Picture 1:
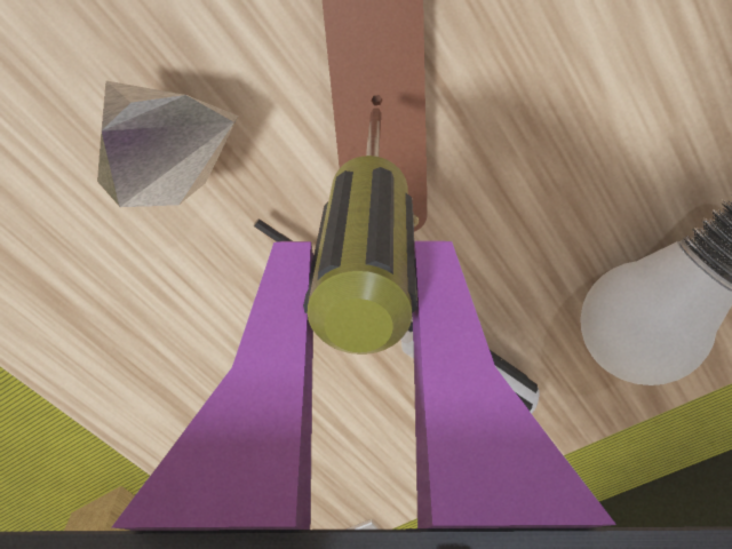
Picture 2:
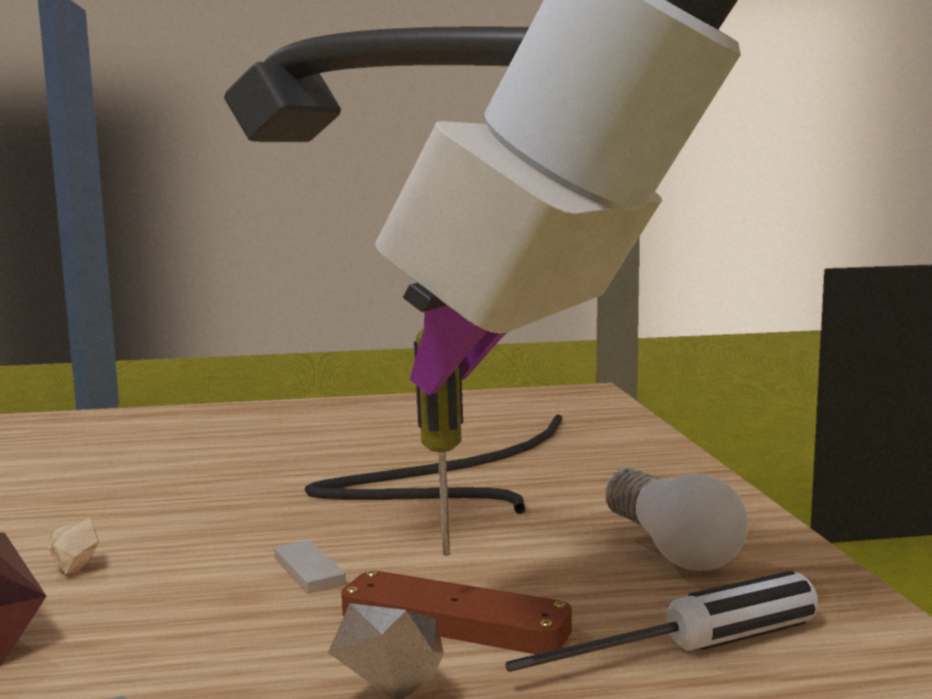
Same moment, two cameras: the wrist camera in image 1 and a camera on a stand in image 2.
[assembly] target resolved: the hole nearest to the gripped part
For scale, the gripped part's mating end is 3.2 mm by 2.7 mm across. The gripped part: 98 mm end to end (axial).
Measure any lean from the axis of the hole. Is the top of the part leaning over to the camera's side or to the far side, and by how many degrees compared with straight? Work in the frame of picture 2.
To the camera's side, 2 degrees.
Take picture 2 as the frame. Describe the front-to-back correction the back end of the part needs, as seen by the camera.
Leaning away from the camera
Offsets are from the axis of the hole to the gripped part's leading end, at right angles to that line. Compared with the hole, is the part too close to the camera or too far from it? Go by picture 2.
Too far
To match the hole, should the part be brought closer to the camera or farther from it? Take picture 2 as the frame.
Closer
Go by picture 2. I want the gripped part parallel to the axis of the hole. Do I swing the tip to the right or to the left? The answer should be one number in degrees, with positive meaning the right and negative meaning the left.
-1
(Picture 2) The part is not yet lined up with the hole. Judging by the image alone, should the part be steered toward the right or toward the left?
Toward the right
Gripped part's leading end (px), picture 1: [376, 112]
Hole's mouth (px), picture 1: [376, 100]
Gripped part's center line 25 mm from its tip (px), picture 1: [373, 146]
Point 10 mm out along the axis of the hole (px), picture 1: [377, 111]
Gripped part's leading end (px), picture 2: [446, 554]
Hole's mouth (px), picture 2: [454, 599]
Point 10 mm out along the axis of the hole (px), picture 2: [454, 577]
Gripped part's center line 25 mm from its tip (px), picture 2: [444, 499]
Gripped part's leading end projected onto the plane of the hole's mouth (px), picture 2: [447, 598]
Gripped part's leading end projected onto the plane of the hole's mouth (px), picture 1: [374, 91]
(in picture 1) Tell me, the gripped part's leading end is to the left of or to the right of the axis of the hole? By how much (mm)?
Left, 0.5 mm
